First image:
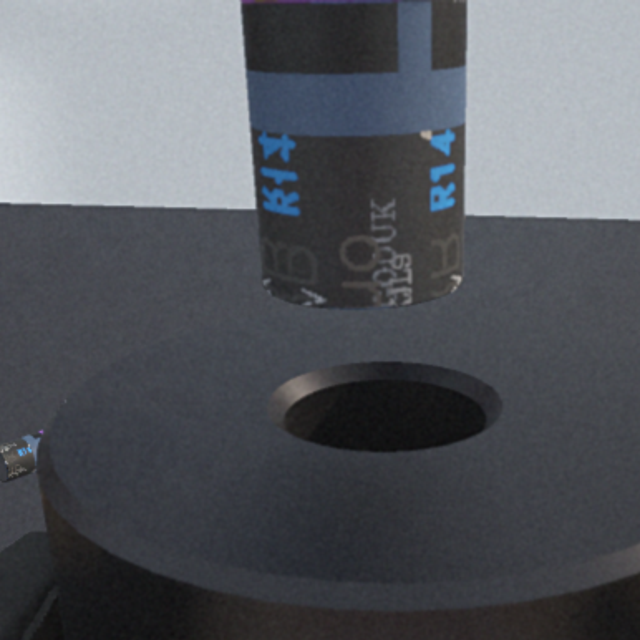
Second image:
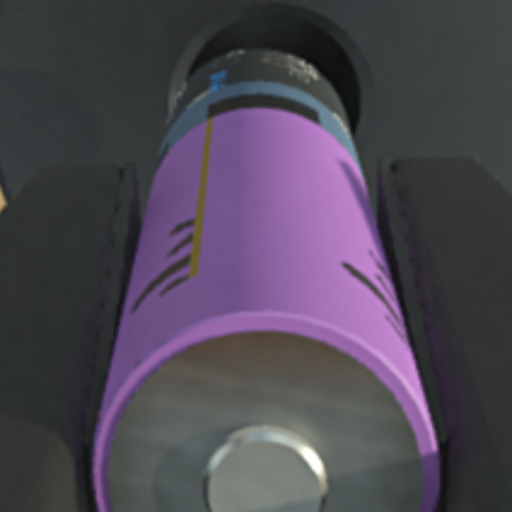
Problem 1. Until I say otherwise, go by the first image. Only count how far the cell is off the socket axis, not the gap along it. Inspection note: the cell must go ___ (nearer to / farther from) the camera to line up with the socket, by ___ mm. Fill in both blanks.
Farther from, 1 mm
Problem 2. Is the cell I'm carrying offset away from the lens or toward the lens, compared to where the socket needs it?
It's offset toward the lens.
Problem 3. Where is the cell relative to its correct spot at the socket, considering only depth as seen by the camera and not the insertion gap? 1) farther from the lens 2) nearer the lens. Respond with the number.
2
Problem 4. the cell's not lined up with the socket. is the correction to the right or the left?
to the right
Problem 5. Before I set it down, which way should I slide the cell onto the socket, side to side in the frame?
Right
